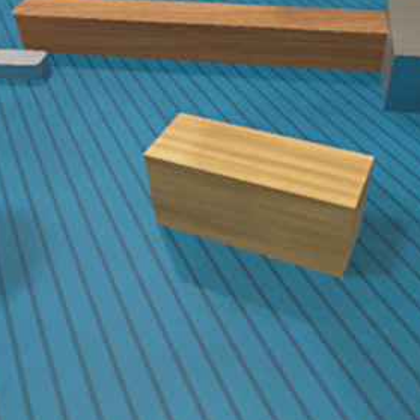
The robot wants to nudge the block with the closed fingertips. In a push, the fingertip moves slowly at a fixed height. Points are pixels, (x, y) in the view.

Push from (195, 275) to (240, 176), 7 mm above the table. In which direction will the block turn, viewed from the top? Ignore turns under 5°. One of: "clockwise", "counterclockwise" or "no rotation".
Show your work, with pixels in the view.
In the view, it goes mostly up.
The center of mass is at (257, 192). Projected to the push's height, it's at (257, 212).
The push's line passes left of the center of mass.
Pushing up, left of the center of mass, turns it clockwise.
Answer: clockwise
